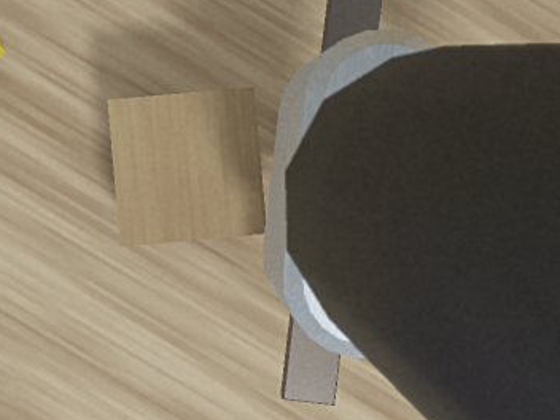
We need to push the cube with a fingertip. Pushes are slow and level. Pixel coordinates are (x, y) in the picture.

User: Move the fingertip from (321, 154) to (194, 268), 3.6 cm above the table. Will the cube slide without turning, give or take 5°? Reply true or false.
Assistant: false
